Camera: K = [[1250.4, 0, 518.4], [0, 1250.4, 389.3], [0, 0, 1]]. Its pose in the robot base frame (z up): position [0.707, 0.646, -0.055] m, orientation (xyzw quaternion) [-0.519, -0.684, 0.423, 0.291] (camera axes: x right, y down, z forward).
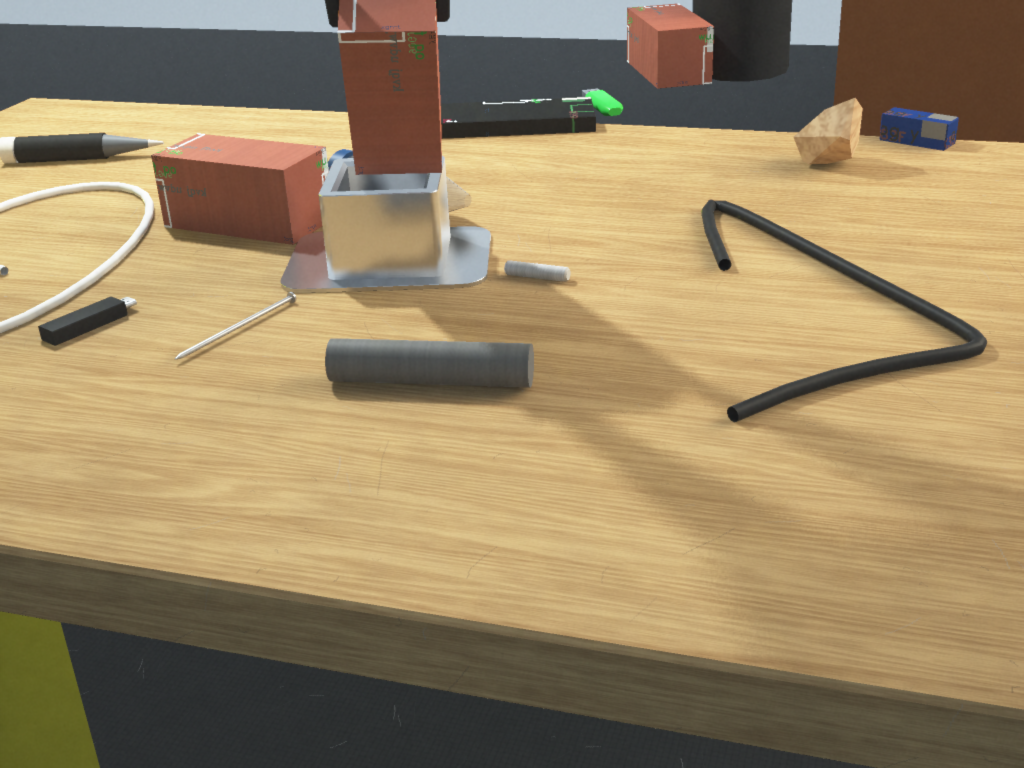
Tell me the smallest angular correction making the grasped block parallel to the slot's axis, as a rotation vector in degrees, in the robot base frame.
[11, -25, 0]

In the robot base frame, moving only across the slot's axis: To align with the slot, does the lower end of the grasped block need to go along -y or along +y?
-y

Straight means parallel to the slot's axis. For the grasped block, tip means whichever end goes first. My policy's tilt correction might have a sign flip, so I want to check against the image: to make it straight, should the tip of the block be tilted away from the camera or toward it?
The tip should be tilted toward the camera.

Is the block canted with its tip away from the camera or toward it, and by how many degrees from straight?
Tip away from the camera, 28°

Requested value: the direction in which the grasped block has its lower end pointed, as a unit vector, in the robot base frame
[-0.43, -0.19, -0.89]

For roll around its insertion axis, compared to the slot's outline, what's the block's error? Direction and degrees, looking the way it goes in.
Counterclockwise 3°

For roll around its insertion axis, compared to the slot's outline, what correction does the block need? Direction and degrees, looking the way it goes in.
Clockwise 3°

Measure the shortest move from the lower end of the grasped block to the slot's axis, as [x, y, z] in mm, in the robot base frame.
[2.9, -8.4, 0.0]

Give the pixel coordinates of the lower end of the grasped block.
[399, 143]

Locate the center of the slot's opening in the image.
[383, 174]

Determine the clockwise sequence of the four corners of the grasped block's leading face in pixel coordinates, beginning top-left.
[357, 114], [441, 112], [442, 173], [355, 175]

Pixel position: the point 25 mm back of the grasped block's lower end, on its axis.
[395, 104]

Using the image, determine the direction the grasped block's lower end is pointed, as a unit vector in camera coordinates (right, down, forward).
[-0.02, 0.56, 0.83]

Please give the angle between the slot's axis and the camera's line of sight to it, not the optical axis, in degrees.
72

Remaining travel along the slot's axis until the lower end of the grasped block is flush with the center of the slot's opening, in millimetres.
15.2 mm

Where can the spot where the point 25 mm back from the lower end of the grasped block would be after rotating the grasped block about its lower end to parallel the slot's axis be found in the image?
[394, 91]

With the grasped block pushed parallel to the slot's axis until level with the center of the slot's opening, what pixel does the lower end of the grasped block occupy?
[401, 173]
